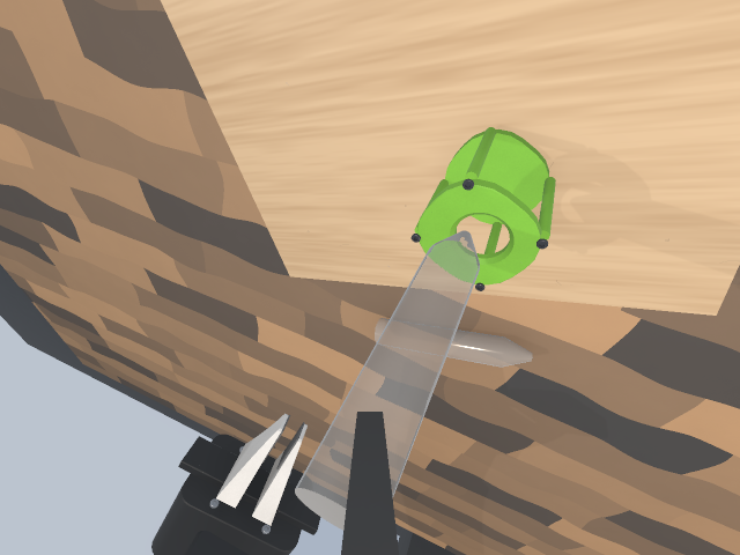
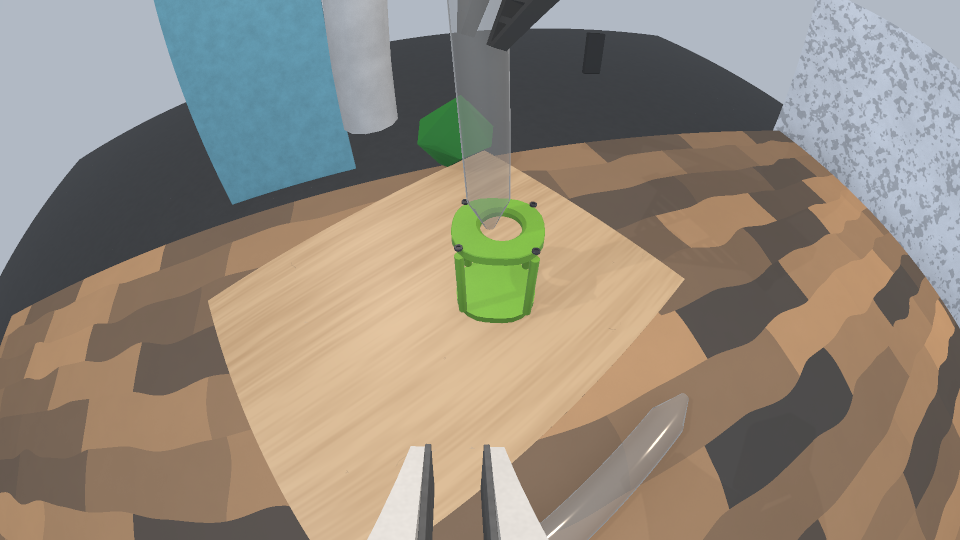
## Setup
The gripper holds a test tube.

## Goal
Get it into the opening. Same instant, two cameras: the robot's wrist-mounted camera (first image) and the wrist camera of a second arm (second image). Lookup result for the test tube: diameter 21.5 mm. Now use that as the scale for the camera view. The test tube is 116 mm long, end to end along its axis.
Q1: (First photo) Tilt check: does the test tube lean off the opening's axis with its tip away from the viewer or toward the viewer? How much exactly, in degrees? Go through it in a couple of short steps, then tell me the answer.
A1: If it were straight, the test tube would be seen about 37° from end-on
It's seen about 37° from end-on
Its back end leans 37 - 37 = 0°
Answer: 0 degrees
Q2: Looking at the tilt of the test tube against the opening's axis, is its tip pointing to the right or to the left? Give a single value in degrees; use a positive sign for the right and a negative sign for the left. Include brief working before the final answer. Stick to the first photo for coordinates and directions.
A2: Tip at [465, 235]
50 mm back along its center line: [427, 316]
If it were straight, that would be at [434, 319]
The difference has a component of 7.3 px to the left
At about 2.97 px/mm, that's 7.3 / 2.97 = 2.5 mm
Its back end leans asin(2.5 / 50) = 3° that way, so its tip points to the right
Answer: 3
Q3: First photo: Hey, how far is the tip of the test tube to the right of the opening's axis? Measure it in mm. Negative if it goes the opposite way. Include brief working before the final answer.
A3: Tip at [465, 235], opening at [480, 239]
Gap along the axis ≈ 0.3 mm
Pushed straight in, it lands at [465, 235]
Its miss has a component of 16.1 px to the left
Scale that way ≈ 2.39 px/mm
Offset = 16.1 / 2.39 = 6.7 mm
Answer: -6.7
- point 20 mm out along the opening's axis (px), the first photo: [471, 269]
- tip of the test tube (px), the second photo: [489, 226]
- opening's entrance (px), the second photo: [501, 223]
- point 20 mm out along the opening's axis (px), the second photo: [502, 193]
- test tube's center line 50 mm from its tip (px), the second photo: [485, 143]
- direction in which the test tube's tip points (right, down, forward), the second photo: [0.05, 0.64, 0.77]
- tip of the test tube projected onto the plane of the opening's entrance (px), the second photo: [489, 226]
